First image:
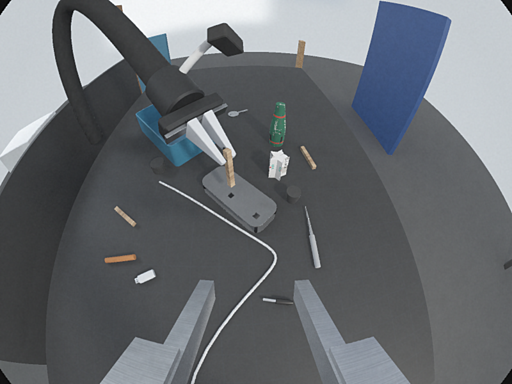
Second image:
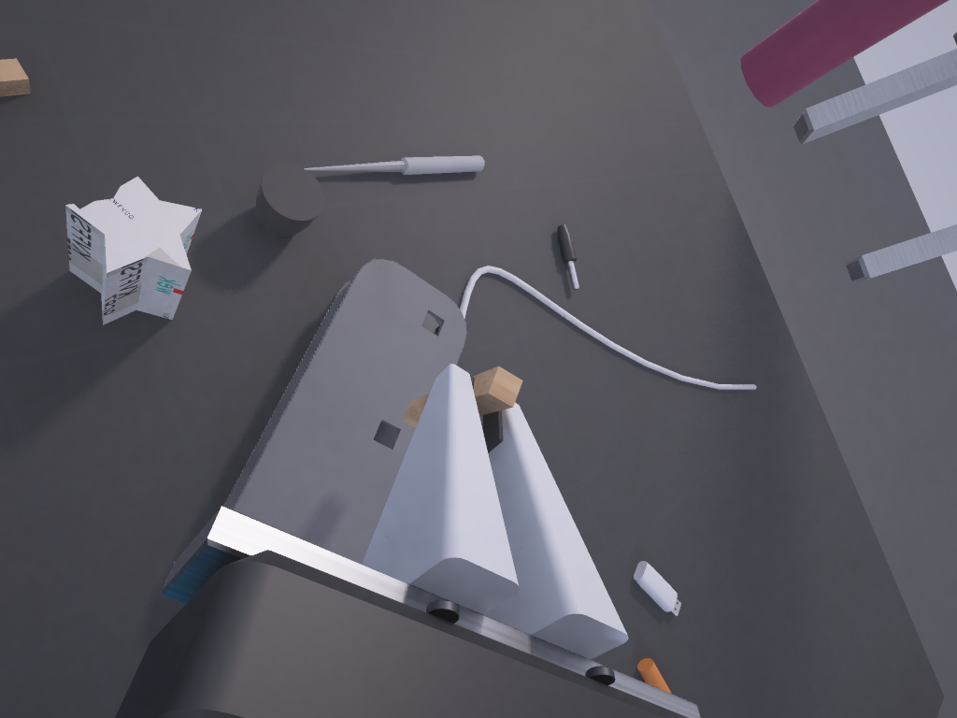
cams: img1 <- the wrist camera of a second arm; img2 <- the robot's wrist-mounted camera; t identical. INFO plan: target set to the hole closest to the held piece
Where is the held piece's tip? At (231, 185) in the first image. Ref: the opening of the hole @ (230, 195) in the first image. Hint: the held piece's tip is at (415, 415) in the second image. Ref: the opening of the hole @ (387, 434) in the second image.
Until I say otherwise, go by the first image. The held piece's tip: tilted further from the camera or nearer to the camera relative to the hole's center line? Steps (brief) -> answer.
If it were straight, the held piece would be seen about 39° from end-on
It's seen about 47° from end-on
Its tail end leans 47 - 39 = 8° further from the camera, so its tip points nearer to the camera
Final answer: Nearer
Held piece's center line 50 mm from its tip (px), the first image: (227, 157)
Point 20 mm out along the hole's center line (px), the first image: (229, 187)
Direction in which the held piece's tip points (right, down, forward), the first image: [0.01, 0.69, 0.72]
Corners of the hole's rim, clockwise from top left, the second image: (381, 419), (400, 429), (392, 449), (373, 439)
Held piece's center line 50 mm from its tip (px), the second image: (483, 393)
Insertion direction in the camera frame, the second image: [-0.56, 0.26, 0.79]
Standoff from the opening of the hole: 25.7 mm
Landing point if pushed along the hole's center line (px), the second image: (384, 427)
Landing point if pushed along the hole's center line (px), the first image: (232, 195)
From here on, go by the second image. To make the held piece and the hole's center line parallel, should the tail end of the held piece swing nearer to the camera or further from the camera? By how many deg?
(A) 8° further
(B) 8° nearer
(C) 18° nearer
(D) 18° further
A
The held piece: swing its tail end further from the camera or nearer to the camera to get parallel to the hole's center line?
Further
